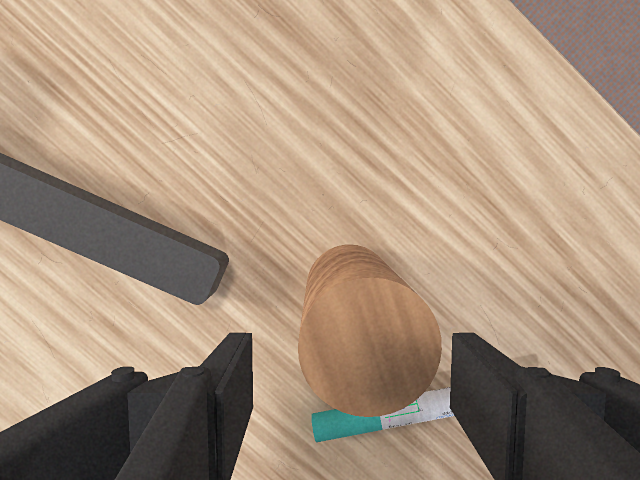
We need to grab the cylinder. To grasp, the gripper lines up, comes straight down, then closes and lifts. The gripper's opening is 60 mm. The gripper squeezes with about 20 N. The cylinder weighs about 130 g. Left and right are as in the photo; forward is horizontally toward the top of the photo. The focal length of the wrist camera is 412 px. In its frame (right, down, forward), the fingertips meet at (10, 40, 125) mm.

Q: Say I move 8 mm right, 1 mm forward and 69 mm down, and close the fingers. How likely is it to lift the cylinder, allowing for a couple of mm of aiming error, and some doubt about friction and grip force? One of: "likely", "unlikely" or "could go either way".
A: likely
